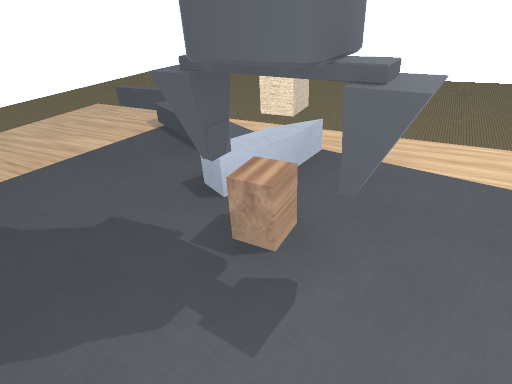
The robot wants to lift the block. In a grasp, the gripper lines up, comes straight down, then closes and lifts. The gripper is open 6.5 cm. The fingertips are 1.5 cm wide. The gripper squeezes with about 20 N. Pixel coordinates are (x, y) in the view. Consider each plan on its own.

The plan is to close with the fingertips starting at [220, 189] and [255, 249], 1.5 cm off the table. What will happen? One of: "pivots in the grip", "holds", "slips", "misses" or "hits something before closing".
slips

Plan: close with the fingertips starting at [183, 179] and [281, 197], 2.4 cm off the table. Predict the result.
A finger hits the block on the way in.

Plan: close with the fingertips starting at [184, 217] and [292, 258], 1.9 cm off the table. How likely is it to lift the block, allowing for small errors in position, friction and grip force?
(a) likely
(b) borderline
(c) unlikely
c

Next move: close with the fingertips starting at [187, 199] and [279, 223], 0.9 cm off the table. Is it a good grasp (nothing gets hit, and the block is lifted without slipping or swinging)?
No.

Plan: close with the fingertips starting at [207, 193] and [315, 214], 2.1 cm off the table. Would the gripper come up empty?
No.

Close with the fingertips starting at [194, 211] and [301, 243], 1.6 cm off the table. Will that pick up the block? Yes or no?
Yes

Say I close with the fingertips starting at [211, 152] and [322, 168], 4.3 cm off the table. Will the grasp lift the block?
No

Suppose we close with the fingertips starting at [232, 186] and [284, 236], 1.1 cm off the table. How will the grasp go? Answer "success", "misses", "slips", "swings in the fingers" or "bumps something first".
bumps something first
